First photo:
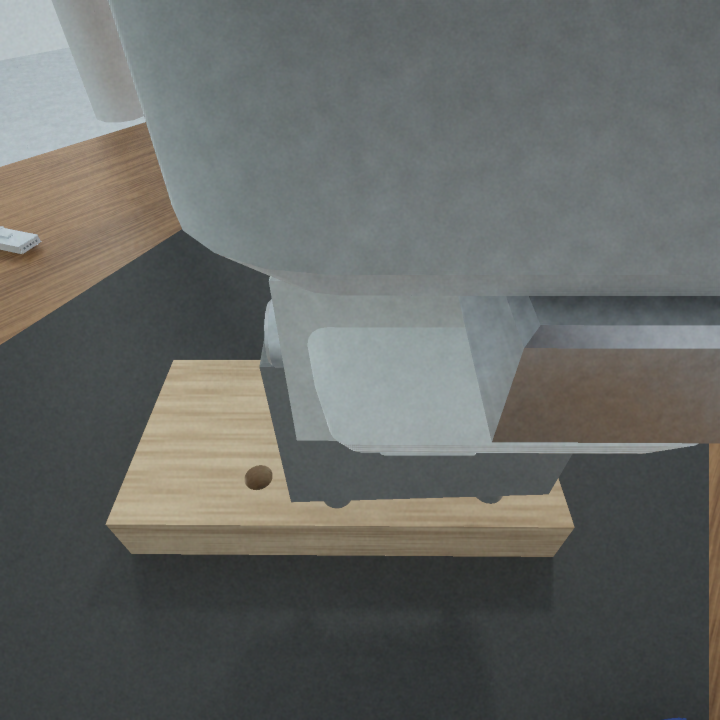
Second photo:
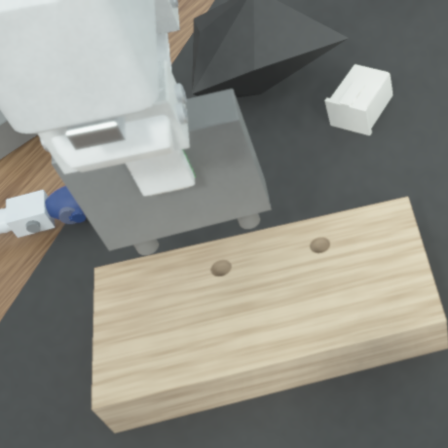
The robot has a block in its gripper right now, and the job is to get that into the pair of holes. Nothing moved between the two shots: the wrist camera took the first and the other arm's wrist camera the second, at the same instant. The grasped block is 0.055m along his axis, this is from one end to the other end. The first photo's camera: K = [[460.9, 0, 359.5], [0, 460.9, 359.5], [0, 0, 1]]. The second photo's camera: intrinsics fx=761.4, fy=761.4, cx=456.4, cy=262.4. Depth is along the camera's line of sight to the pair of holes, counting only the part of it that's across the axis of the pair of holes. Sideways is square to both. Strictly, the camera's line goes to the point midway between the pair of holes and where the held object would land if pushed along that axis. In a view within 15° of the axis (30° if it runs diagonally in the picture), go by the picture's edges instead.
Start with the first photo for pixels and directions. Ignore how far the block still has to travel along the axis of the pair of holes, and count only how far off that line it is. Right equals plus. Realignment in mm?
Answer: -23.1 mm

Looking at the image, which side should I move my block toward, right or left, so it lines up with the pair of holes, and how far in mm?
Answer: Left, 23.1 mm

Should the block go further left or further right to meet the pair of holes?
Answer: left

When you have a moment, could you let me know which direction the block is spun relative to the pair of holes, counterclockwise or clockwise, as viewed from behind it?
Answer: Counterclockwise

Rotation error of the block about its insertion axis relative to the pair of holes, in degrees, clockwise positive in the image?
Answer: -2

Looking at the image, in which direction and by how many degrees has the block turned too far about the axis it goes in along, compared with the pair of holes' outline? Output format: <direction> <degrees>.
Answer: counterclockwise 2

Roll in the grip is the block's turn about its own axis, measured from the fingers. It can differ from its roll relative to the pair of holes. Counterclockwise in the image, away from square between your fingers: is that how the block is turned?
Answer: Yes

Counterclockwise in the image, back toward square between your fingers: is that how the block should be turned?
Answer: No

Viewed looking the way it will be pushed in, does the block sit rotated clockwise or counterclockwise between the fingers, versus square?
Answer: counterclockwise

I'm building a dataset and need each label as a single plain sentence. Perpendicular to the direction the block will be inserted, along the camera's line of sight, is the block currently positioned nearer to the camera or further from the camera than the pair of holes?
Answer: It is positioned nearer to the camera.

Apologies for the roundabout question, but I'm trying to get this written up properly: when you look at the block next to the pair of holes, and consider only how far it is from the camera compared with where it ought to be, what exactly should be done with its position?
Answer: Move it farther from the camera
